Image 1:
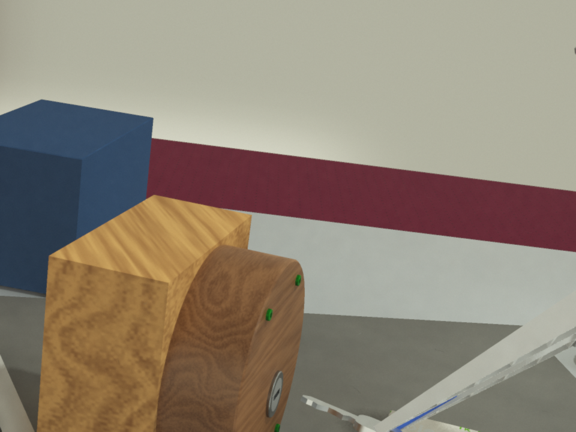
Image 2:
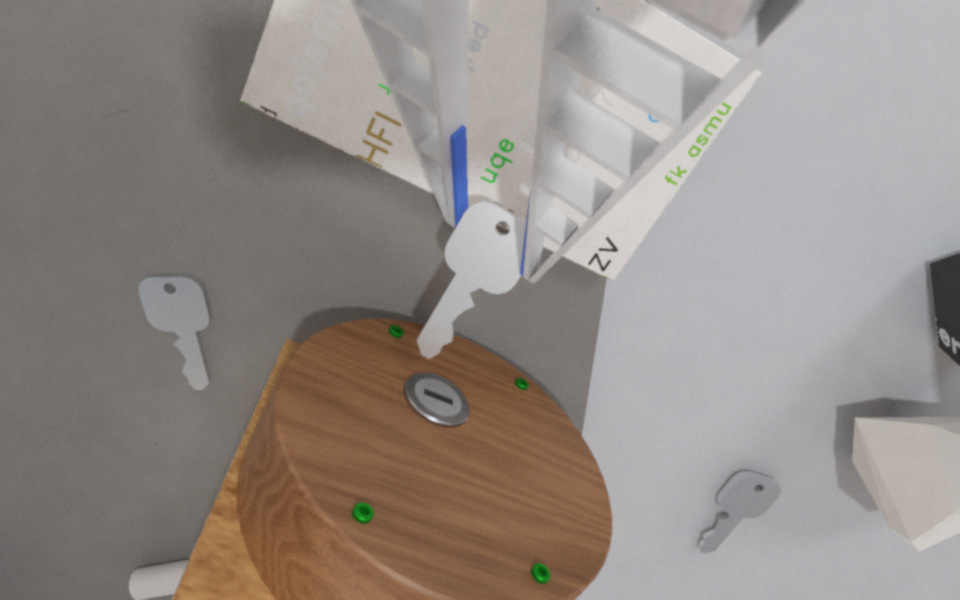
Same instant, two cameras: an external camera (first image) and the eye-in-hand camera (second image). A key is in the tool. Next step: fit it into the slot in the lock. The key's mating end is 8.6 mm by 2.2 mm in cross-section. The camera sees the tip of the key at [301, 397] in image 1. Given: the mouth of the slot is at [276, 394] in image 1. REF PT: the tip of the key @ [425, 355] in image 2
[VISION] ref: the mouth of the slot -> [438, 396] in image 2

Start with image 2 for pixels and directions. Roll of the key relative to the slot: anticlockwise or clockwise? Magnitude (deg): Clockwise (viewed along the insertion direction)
15 degrees clockwise
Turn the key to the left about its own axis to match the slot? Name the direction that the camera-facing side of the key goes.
no
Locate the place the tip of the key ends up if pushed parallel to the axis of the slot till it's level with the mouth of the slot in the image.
[411, 379]
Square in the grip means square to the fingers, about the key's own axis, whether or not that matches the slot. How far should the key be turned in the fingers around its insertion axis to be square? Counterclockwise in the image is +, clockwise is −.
-17°
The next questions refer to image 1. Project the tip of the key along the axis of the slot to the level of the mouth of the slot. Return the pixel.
[281, 392]
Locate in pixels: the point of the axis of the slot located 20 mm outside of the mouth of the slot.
[321, 405]
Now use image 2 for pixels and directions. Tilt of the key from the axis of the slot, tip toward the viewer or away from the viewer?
toward
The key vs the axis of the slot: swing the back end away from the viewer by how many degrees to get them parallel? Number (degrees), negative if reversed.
-9
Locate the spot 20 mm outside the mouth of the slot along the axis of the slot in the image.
[470, 345]
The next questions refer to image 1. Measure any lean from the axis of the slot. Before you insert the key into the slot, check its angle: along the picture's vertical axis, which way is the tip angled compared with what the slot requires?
Up
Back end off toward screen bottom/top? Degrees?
Toward screen bottom, 9°
